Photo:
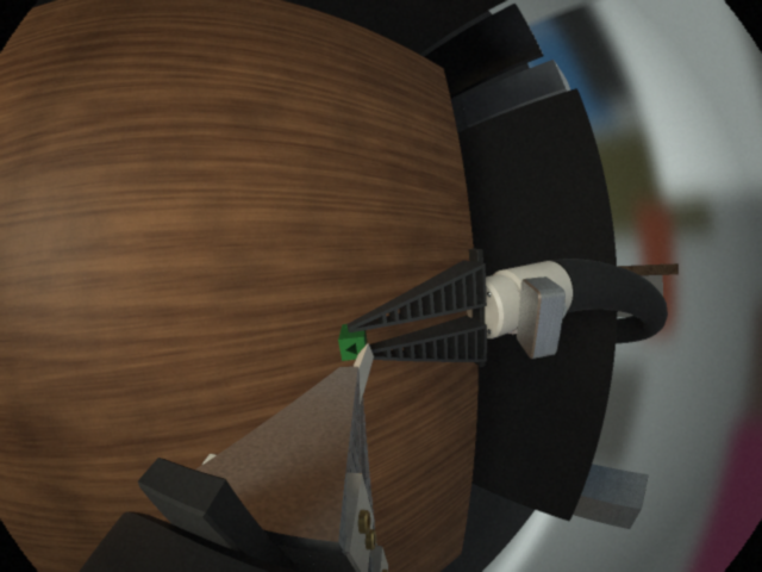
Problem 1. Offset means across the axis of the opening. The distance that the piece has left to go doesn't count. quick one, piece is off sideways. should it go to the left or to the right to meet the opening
to the left
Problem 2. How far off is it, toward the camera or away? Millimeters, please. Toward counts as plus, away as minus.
+12.2 mm
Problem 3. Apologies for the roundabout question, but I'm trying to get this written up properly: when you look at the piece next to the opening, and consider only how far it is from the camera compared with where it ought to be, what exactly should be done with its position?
Move it farther from the camera
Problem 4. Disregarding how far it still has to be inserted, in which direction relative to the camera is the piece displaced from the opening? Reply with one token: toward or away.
toward
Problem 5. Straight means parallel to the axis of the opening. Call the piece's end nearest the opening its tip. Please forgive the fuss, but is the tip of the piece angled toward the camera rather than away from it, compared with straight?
No
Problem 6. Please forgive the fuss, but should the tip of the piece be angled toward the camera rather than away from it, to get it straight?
Yes
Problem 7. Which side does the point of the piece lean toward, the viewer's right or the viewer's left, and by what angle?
The viewer's right, 7°
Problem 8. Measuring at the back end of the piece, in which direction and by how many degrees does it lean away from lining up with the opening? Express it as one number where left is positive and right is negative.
+7°
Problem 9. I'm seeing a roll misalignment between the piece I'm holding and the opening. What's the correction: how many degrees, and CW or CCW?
13° CW
